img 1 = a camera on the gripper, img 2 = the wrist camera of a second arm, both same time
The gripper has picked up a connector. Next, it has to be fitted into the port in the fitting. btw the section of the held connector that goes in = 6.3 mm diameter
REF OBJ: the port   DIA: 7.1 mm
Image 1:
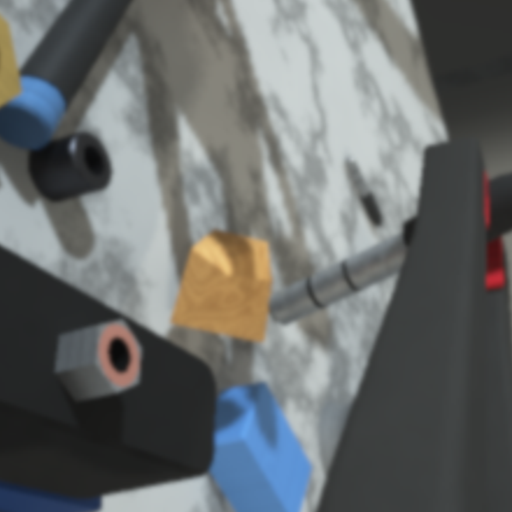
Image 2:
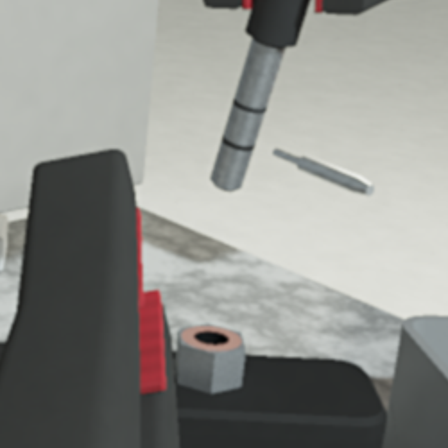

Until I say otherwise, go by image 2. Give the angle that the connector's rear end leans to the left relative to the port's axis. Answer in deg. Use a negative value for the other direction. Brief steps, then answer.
Tip at [224, 186]
30 mm back along its center line: [270, 36]
If it were straight, that would be at [241, 27]
The difference has a component of 29.9 px to the right
At about 5.65 px/mm, that's 29.9 / 5.65 = 5.3 mm
Its rear end leans asin(5.3 / 30) = 10° that way, so its tip points to the left
Answer: -10
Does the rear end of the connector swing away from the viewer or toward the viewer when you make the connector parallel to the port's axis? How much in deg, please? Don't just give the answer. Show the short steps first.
If it were straight, the connector would be seen about 73° from end-on
It's seen about 67° from end-on
Its rear end leans 73 - 67 = 6° toward the viewer, so its tip points away from the viewer
Answer: 6° away
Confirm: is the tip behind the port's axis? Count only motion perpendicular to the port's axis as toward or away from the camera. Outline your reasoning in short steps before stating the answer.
Image 2: tip at [224, 186], port at [211, 338]
Image 1: tip at [275, 311], port at [119, 355]
Let g be the gap along the axis, d the offset away from image 2's camera, and s the offset to the right in image 2
s ≈ -0.6 mm
In image 2 it looks 28.6 mm out along the axis: 0.92 g + 0.4 d = 28.6
In image 1 it looks -1.2 mm across the axis (down is positive): 0.82 d - 0.57 s = -1.2
Solving: g = 31.9 mm, d = -1.9 mm
Answer: no
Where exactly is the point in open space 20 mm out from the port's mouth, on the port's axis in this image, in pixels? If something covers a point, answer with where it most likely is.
[221, 243]
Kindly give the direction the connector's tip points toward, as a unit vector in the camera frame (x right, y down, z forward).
[-0.21, 0.84, 0.49]
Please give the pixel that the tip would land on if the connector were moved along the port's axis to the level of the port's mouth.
[208, 341]
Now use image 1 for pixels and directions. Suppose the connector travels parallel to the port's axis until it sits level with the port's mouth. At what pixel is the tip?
[123, 347]
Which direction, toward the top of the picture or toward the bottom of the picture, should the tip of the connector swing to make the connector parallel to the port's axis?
up
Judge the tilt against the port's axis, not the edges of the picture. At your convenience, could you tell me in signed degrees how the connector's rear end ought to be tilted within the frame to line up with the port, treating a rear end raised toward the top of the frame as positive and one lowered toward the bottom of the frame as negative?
-11°
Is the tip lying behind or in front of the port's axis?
behind
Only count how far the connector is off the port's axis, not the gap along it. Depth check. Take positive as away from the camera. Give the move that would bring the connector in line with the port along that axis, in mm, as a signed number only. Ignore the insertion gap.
-1.6
